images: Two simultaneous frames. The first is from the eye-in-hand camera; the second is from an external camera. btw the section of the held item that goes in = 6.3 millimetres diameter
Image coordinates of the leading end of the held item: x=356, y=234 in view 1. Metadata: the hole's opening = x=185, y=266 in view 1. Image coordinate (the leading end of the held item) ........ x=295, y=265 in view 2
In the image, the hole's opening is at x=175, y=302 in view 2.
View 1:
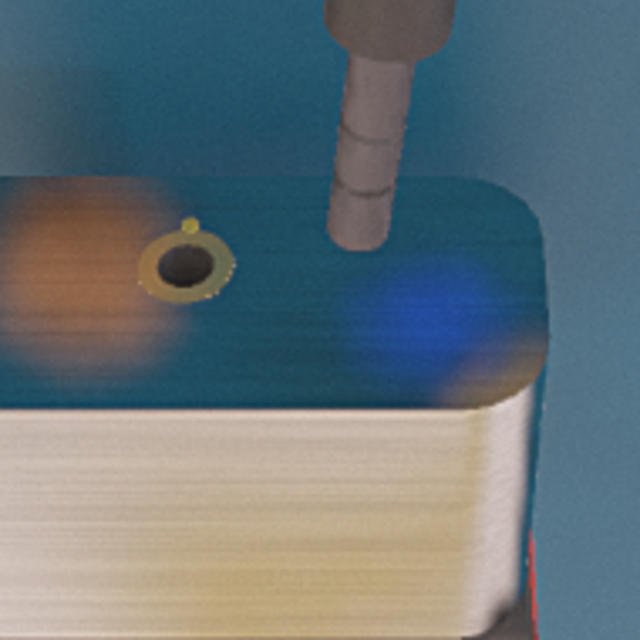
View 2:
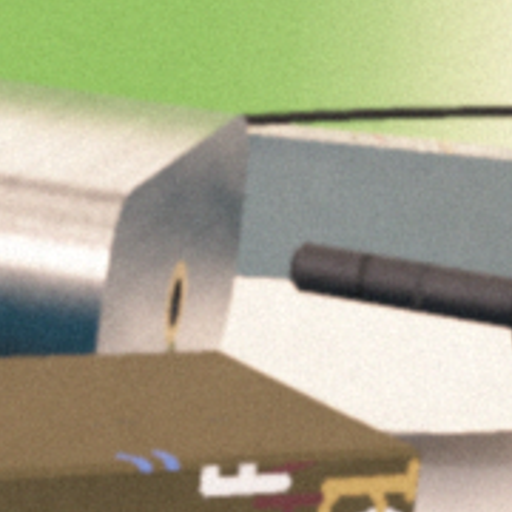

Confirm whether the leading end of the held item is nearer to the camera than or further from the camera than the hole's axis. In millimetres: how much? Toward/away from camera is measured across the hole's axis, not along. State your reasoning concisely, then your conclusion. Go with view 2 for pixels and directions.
View 2: leading end at x=295, y=265, hole at x=175, y=302
View 1: leading end at x=356, y=234, hole at x=185, y=266
Let g be the gap along the axis, d the offset away from view 2's camera, and s the offset downward in view 2
s ≈ -7.0 mm
In view 2 it looks 14.0 mm out along the axis: 0.98 g + 0.2 d = 14.0
In view 1 it looks 18.0 mm across the axis (right is positive): -0.91 d + 0.41 s = 18.0
Solving: g = 19.0 mm, d = -22.9 mm
Final answer: 22.9 mm nearer

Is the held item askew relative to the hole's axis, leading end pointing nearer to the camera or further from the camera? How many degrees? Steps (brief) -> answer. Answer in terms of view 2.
If it were straight, the held item would be seen about 80° from end-on
It's seen about 73° from end-on
Its tail end leans 80 - 73 = 7° nearer to the camera, so its leading end points further from the camera
Final answer: 7° further
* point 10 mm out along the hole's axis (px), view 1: x=176, y=208
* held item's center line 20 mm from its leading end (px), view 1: x=376, y=96
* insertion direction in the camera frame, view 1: [0.00, 0.66, 0.75]
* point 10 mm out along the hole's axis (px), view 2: x=249, y=314
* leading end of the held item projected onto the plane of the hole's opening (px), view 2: x=147, y=242
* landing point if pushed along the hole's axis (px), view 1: x=361, y=346
